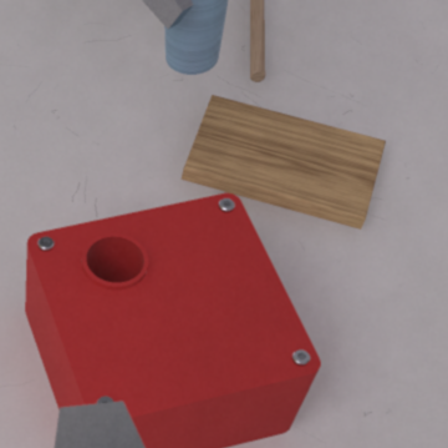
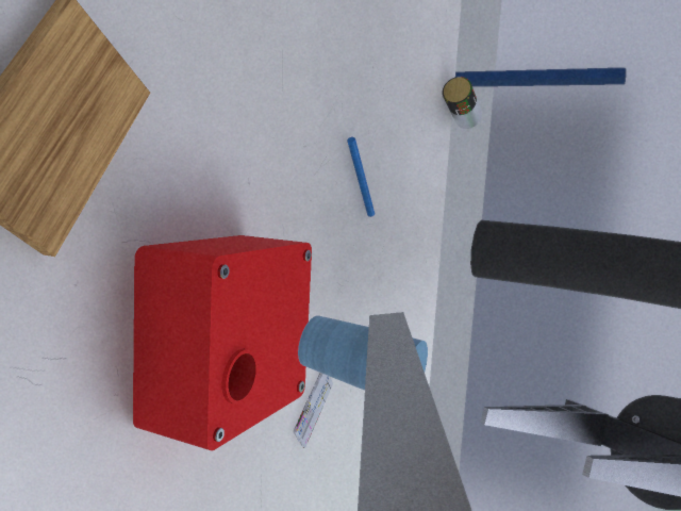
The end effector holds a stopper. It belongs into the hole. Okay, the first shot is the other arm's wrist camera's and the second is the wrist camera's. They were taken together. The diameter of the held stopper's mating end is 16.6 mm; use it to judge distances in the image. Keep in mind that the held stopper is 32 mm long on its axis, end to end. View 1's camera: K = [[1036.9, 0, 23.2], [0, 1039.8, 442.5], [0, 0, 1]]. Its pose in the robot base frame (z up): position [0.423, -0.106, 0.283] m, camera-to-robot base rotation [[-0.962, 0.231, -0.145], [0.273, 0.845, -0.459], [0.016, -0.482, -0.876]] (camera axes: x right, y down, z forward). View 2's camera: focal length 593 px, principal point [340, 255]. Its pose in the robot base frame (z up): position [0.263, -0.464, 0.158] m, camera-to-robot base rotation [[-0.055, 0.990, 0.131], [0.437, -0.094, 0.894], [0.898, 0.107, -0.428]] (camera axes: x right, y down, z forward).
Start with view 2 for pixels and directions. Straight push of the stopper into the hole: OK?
Not yet. Swing the stopper's back end 6° toward the top of the picture, pivoting on its tip. Shift the stopper 15.8 mm toward the bottom of the picture and 38.2 mm to the far side. Then guide it straight in.
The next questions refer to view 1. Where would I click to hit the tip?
[192, 55]
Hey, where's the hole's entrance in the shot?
[115, 259]
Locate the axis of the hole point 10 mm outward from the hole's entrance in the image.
[118, 237]
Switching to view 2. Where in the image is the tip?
[311, 340]
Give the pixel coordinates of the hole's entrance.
[242, 376]
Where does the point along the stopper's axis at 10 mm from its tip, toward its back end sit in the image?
[342, 350]
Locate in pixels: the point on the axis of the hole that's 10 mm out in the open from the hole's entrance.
[265, 382]
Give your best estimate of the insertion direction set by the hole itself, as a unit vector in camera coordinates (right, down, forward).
[-0.90, -0.11, 0.43]
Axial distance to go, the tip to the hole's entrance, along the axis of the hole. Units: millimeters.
44.1 mm
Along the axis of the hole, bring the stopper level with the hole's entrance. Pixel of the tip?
[190, 317]
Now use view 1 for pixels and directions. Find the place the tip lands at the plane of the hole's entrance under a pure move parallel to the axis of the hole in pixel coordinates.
[170, 168]
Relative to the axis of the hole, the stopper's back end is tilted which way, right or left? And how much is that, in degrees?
6° left
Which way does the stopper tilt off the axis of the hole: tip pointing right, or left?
Right
